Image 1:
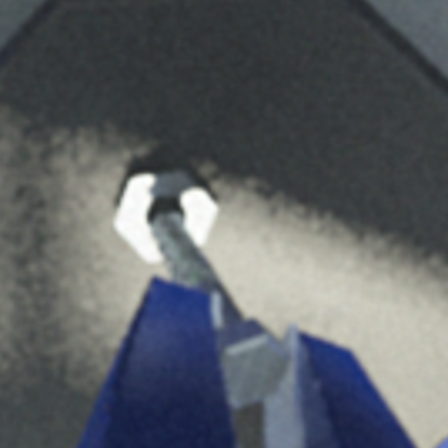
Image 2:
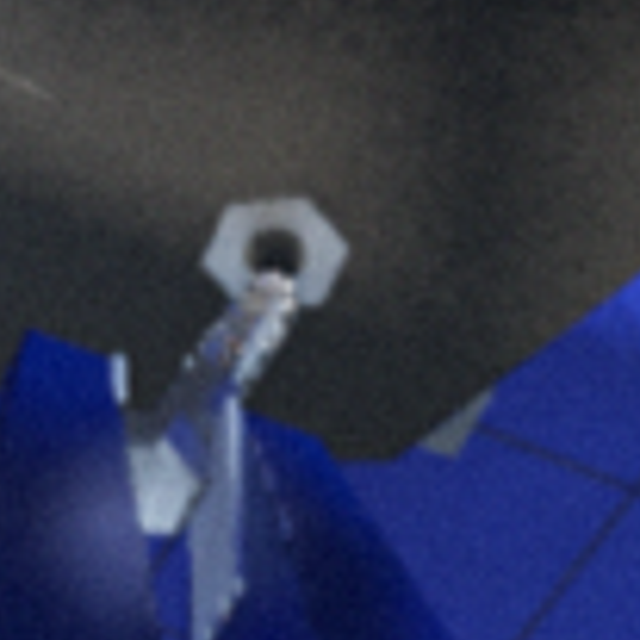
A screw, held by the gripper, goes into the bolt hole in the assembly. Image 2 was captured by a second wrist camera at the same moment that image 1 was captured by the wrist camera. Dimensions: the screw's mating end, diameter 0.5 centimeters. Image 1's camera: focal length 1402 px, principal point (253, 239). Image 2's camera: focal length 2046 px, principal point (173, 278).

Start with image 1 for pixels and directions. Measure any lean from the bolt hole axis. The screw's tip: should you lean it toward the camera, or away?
away

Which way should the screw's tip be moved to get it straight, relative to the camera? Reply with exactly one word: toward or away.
away

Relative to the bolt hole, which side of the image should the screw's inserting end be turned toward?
Right

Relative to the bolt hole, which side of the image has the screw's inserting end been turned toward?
Left

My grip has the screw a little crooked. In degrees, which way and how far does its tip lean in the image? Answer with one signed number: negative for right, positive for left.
17°
